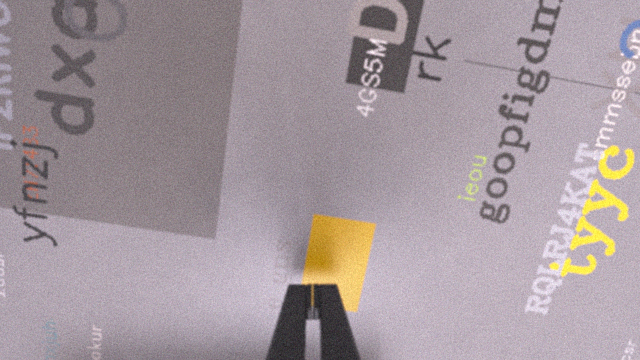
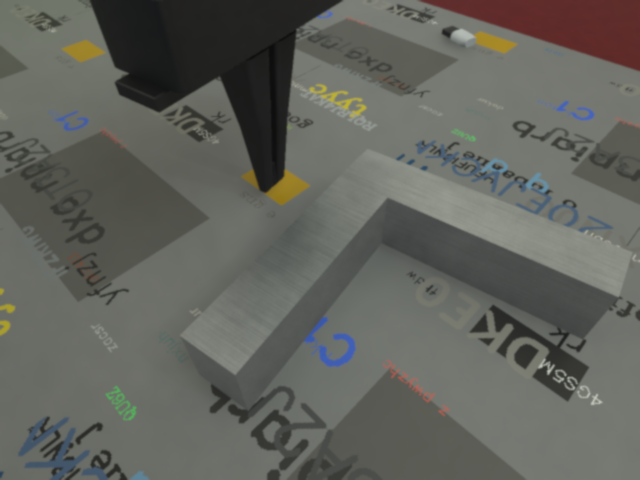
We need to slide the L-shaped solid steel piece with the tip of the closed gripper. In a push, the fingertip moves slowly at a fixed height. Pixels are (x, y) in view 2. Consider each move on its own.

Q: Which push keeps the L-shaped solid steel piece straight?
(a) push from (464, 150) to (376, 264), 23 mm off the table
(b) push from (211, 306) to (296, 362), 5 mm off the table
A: (a)

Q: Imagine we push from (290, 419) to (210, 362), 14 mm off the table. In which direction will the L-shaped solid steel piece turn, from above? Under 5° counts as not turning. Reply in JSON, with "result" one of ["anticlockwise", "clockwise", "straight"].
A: {"result": "clockwise"}

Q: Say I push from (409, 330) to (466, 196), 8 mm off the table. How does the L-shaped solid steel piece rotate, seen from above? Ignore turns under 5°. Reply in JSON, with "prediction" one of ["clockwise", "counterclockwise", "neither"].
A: {"prediction": "counterclockwise"}
